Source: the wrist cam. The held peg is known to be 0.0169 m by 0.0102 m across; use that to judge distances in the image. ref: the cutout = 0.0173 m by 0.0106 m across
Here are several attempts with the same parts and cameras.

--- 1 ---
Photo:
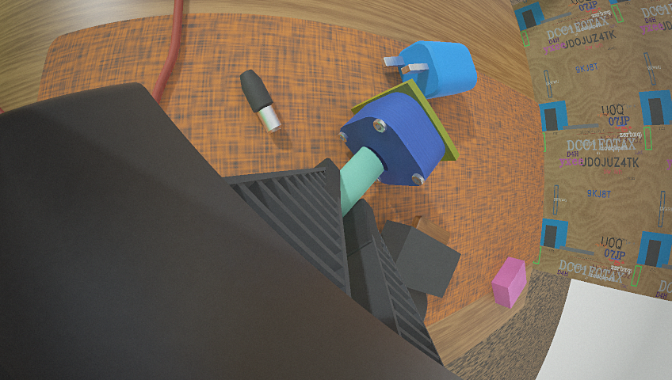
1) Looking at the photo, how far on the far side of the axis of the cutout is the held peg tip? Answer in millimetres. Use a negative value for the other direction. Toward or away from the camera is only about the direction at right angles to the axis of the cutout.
-1.0
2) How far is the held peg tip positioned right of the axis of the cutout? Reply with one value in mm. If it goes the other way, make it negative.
-1.4
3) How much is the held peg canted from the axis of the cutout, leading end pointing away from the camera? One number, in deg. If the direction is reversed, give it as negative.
0

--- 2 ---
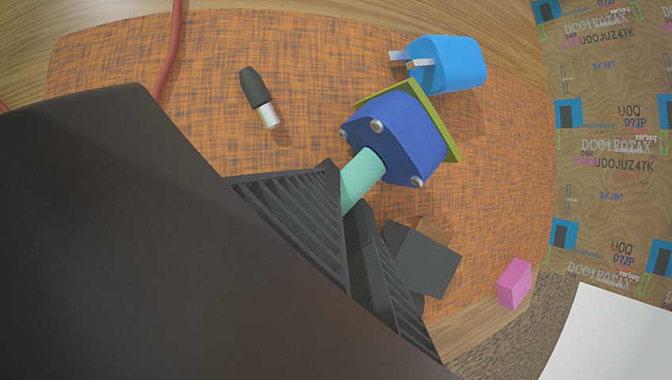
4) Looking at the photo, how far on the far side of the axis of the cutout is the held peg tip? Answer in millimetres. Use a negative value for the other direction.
0.0
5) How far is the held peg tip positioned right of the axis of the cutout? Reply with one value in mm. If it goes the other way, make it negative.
0.0
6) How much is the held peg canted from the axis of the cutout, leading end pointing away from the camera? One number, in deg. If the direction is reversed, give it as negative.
0

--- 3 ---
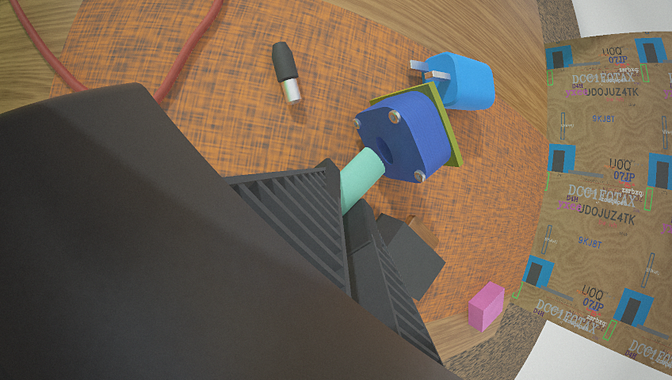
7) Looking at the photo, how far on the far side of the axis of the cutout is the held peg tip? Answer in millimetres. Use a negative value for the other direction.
-4.8
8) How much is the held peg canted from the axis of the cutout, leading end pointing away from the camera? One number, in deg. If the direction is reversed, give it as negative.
-4

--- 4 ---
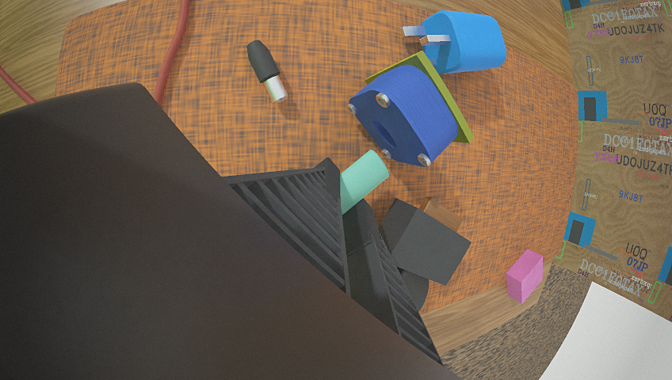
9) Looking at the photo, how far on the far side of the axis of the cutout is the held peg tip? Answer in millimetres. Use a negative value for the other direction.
2.8
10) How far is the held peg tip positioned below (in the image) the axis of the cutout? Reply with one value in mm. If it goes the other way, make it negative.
8.4
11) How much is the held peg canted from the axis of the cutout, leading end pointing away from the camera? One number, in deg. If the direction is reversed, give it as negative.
-2

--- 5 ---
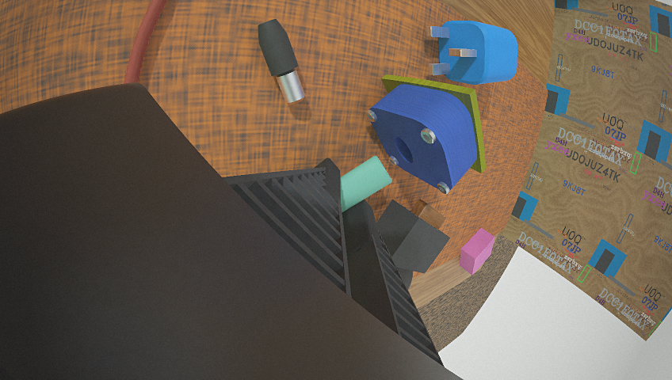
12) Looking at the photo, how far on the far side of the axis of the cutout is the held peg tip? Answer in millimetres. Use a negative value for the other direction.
0.0
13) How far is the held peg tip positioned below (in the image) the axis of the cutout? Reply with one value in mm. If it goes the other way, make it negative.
0.1
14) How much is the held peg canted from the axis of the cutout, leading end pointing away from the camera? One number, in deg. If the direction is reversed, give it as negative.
-18

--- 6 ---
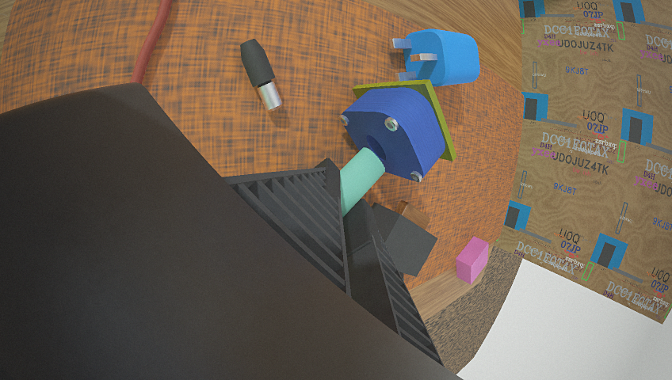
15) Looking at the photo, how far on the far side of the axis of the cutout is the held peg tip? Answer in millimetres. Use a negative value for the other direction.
0.2
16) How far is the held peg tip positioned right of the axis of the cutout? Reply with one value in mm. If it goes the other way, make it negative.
3.3
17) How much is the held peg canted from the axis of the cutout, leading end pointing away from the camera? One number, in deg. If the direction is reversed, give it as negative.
2

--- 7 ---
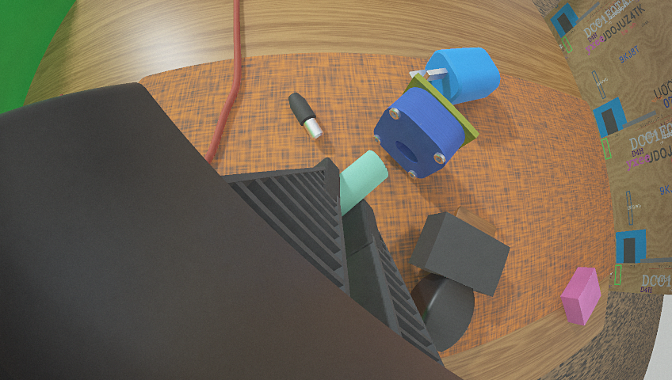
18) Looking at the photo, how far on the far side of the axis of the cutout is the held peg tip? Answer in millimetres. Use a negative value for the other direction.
-10.4
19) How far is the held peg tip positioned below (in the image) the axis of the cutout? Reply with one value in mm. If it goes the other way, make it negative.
-6.3

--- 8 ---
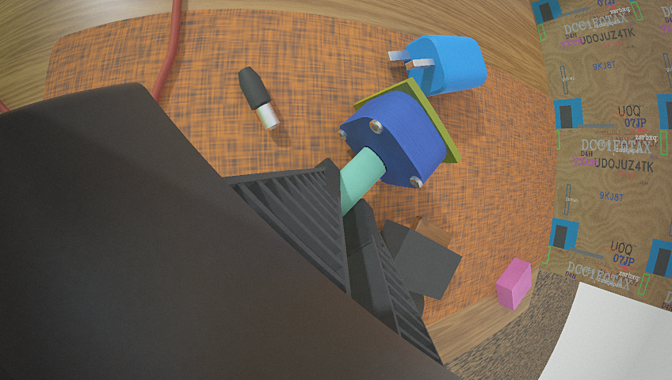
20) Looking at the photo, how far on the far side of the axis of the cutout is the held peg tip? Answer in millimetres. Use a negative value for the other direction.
0.0
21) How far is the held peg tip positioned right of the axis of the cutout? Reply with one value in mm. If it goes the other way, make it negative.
0.0
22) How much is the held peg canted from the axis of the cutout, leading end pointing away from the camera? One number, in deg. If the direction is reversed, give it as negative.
0
